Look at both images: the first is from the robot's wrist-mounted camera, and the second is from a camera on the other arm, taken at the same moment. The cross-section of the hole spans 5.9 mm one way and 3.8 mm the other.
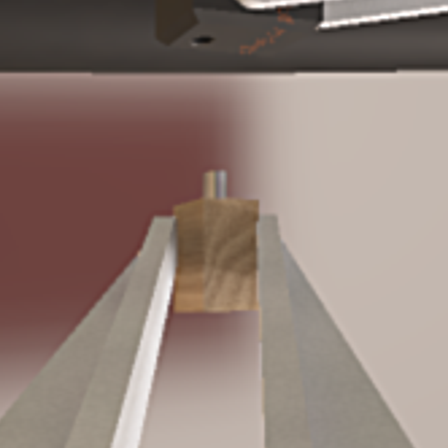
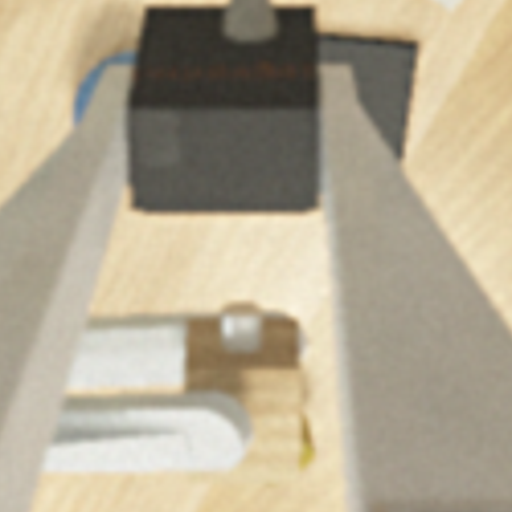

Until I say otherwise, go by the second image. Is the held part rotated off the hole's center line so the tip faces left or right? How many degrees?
0.0°
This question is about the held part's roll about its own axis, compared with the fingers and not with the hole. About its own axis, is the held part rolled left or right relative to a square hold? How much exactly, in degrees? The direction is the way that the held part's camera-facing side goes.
Right, 23.7°
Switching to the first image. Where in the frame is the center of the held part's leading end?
(214, 173)
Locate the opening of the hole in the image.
(202, 40)
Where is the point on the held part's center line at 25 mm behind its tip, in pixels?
(216, 306)
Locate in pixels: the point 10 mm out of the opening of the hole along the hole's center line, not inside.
(203, 90)
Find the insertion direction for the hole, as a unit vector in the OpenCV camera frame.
[-0.02, -0.98, 0.21]
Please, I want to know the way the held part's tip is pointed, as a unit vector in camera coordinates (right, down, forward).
[-0.02, -0.98, 0.21]
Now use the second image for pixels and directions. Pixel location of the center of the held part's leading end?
(241, 309)
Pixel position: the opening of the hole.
(251, 136)
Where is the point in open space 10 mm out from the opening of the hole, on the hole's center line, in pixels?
(251, 200)
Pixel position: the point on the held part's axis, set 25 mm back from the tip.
(243, 450)
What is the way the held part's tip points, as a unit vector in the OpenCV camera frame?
[0.00, -0.92, -0.38]
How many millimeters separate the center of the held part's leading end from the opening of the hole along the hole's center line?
27 mm
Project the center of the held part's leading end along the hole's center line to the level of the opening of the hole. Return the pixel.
(239, 143)
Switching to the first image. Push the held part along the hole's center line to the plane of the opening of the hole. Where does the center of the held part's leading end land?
(213, 39)
